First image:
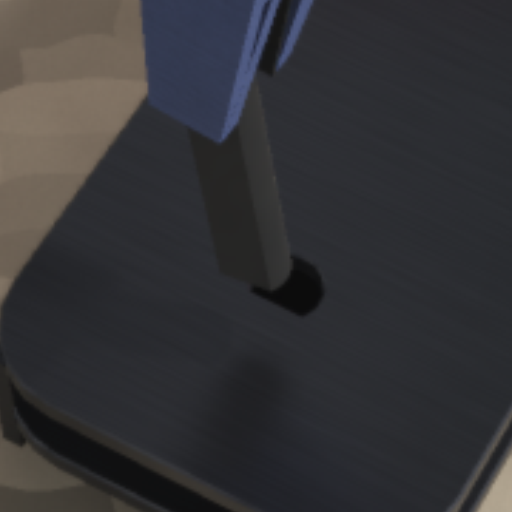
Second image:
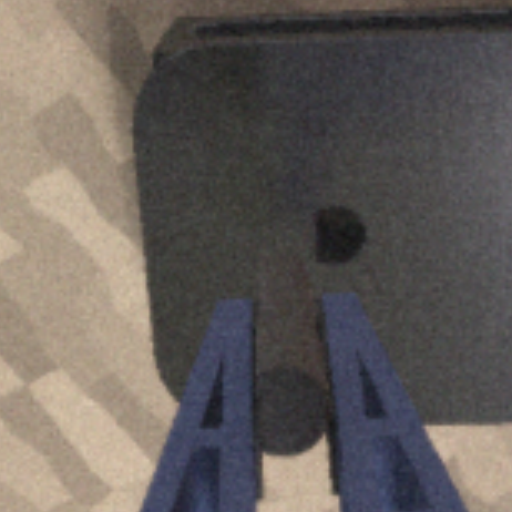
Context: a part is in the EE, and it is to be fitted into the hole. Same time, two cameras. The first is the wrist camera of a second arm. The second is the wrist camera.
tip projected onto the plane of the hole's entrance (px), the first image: (256, 329)
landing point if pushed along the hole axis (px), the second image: (285, 236)
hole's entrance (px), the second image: (334, 236)
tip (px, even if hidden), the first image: (256, 270)
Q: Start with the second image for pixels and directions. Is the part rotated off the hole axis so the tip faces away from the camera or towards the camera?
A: away
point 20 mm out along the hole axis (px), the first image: (288, 202)
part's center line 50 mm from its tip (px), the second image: (282, 375)
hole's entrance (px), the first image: (286, 285)
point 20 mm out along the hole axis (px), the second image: (329, 292)
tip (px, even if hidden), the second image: (277, 276)
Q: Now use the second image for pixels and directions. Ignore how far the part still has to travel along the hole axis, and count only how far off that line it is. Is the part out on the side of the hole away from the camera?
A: Yes
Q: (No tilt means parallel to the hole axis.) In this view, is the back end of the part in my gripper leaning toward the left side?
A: No
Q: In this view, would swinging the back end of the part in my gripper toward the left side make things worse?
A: No
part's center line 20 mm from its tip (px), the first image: (232, 156)
